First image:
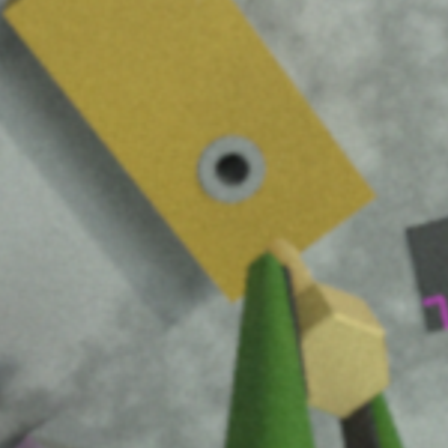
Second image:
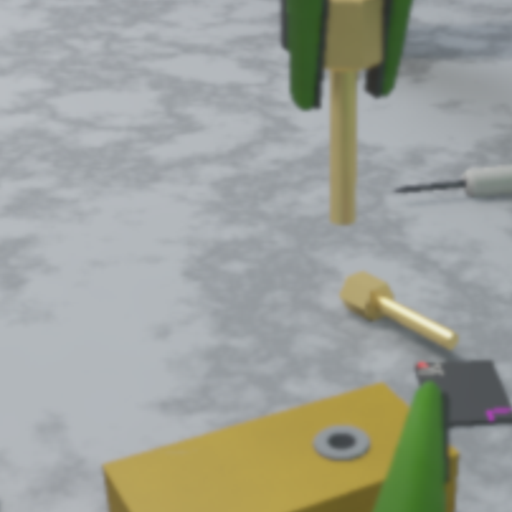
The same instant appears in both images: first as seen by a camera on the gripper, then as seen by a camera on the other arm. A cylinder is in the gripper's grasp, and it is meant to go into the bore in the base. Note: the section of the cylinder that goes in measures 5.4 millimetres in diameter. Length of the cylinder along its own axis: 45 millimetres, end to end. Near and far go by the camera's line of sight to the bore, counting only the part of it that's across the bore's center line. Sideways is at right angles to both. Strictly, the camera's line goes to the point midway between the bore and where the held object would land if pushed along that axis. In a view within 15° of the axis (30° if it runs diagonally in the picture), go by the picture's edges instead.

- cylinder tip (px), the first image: (279, 256)
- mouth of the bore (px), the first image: (231, 170)
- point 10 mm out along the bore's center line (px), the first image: (239, 183)
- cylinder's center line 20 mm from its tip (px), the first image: (302, 299)
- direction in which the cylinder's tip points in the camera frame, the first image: [-0.11, -0.21, 0.97]
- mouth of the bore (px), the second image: (341, 440)
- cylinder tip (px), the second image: (342, 220)
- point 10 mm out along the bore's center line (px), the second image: (342, 404)
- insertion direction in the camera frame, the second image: [-0.05, 0.86, 0.51]
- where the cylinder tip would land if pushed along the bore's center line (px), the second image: (341, 440)
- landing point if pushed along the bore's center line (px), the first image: (232, 170)

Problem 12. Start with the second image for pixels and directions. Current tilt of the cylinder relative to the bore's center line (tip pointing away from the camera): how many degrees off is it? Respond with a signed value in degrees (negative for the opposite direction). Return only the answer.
0

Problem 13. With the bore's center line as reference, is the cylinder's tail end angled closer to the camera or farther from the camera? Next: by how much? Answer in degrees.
0°

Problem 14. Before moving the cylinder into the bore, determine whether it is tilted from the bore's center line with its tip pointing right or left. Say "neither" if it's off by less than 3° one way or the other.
neither

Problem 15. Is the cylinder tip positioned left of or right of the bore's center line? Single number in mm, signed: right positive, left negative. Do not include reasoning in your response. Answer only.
0.0
